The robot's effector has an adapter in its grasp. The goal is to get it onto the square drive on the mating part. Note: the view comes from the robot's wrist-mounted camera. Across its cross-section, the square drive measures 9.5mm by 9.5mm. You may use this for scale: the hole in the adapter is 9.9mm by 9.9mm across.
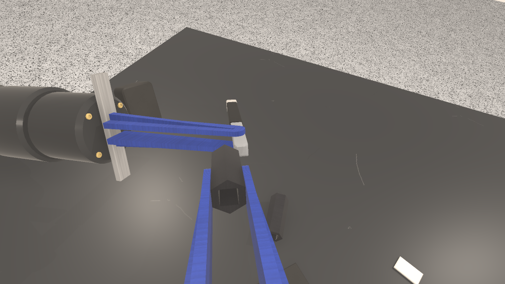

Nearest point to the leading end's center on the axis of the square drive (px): [242, 154]
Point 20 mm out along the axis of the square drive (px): [244, 163]
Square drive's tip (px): [241, 151]
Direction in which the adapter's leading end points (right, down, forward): [-0.12, -0.37, 0.92]
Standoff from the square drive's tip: 5.4 mm
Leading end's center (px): [225, 158]
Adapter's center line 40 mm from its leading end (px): [228, 189]
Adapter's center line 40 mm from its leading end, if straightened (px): [228, 189]

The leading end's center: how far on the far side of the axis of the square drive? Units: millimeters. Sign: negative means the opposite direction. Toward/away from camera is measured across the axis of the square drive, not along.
+1.1

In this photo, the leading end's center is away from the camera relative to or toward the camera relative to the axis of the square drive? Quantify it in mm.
Away, 1.1 mm
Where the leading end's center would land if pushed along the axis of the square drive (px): [225, 154]
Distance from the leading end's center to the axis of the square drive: 11.4 mm
